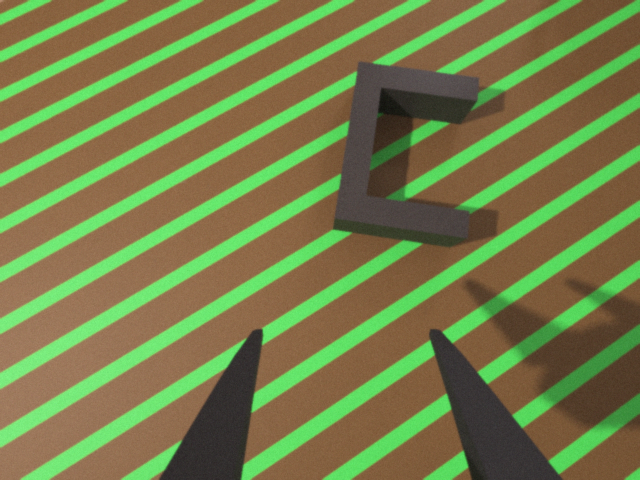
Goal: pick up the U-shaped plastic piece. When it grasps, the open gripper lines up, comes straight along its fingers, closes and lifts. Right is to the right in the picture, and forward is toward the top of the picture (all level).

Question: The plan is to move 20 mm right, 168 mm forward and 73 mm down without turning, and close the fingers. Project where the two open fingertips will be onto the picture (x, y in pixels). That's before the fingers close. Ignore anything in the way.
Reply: (317, 70) and (411, 70)

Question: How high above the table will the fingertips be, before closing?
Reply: 46 mm

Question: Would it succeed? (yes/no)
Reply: no
